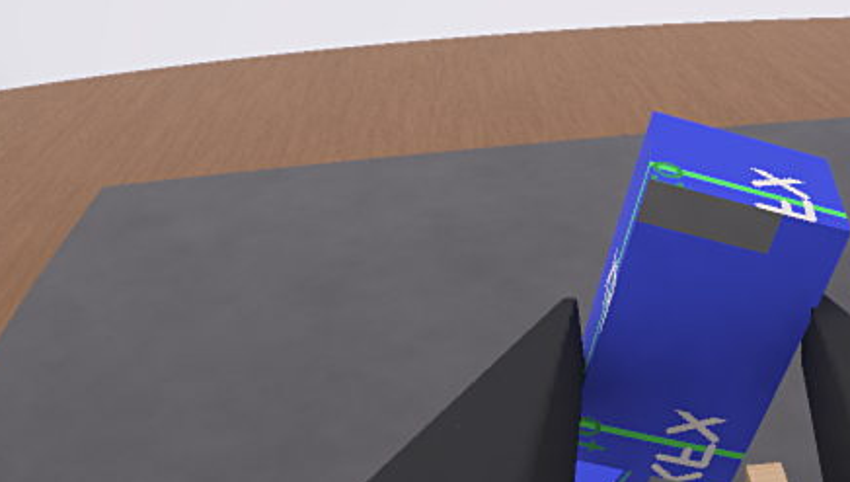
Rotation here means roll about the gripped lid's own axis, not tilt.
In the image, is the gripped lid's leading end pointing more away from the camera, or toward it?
Away
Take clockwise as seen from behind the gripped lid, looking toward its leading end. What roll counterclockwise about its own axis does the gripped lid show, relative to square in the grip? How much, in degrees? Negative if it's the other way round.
-19
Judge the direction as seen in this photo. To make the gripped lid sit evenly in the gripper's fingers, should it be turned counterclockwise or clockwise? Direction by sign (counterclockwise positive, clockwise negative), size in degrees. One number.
19
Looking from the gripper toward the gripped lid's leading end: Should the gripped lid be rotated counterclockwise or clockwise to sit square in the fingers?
Counterclockwise
